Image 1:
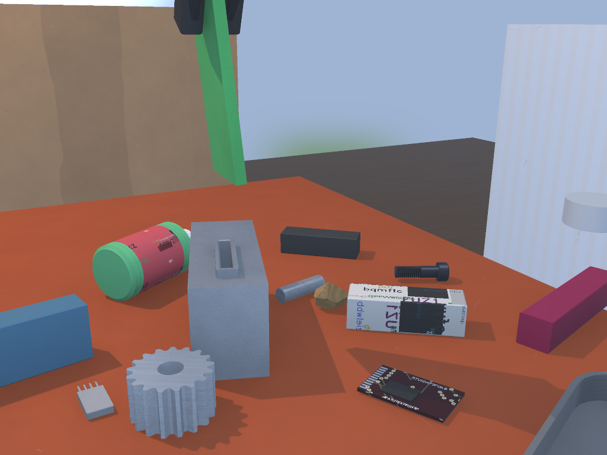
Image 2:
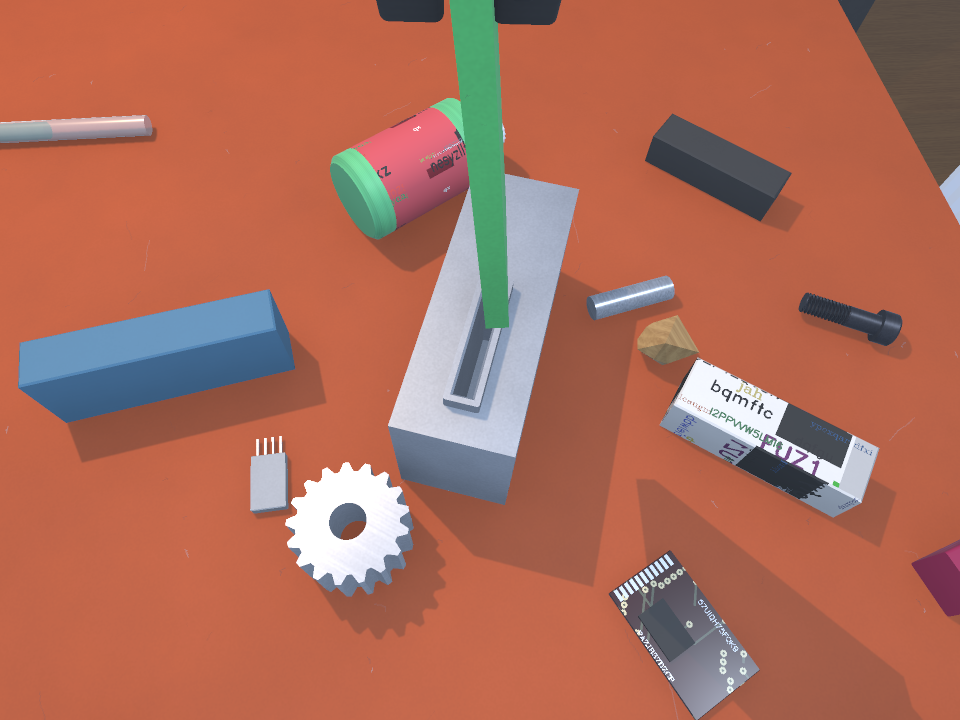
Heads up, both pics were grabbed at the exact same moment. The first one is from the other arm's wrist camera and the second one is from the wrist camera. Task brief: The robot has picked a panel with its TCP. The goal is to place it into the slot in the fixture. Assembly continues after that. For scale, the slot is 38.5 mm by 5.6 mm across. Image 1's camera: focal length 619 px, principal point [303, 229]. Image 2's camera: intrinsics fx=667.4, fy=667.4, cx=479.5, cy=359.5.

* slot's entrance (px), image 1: [225, 252]
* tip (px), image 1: [229, 176]
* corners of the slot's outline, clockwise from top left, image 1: [218, 240], [229, 239], [233, 267], [220, 267]
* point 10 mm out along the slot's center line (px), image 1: [224, 233]
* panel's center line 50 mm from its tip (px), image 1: [215, 66]
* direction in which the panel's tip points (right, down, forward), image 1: [0.09, 0.94, 0.33]
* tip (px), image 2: [496, 259]
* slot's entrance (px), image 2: [480, 335]
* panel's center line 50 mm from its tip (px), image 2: [483, 76]
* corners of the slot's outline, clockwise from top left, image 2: [486, 279], [504, 283], [472, 397], [452, 392]
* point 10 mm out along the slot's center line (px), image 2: [481, 317]
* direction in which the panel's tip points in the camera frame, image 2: [0.07, 0.48, 0.87]
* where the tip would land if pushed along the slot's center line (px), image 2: [489, 338]
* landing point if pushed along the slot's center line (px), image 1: [231, 252]
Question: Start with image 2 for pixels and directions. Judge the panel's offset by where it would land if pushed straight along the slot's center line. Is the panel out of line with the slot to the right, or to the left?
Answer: right
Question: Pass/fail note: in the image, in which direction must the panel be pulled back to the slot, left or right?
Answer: Left
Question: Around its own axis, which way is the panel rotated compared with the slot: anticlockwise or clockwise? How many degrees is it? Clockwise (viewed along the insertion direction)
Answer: anticlockwise, 14°
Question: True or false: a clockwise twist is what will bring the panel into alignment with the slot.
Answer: True
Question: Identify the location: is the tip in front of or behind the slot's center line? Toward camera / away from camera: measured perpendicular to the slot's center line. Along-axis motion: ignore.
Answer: in front
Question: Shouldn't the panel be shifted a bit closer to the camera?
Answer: No
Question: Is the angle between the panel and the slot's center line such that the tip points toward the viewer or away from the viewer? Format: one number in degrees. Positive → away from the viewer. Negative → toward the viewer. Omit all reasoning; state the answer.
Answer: -1
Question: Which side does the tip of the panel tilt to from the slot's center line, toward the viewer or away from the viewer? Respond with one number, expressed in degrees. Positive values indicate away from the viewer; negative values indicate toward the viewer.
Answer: -1
